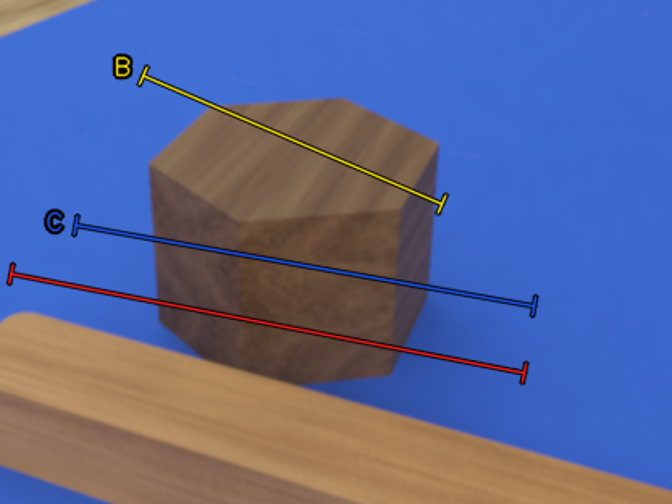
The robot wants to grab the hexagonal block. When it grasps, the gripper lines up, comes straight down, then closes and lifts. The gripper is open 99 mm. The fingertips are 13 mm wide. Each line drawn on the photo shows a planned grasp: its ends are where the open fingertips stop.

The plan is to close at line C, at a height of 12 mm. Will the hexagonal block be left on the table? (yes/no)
no
